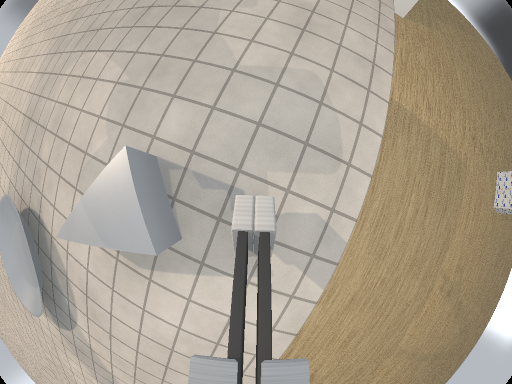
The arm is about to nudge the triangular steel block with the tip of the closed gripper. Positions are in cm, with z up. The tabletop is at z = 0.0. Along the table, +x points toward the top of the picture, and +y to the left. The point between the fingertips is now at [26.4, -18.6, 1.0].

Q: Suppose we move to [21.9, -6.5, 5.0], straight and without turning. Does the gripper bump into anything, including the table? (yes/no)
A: yes
